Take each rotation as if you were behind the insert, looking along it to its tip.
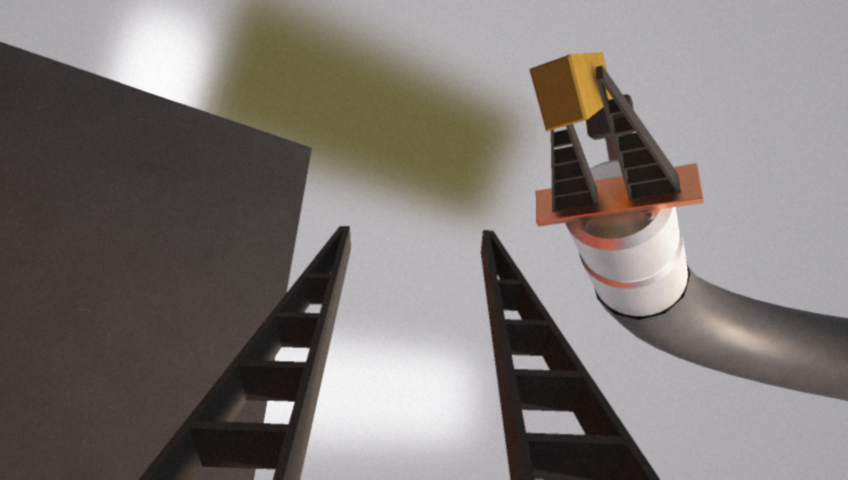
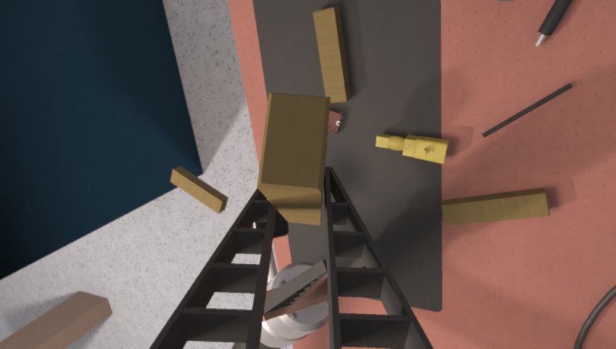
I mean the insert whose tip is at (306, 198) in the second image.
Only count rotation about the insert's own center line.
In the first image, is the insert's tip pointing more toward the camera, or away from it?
Toward
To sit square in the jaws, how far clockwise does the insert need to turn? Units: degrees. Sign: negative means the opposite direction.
-4.1
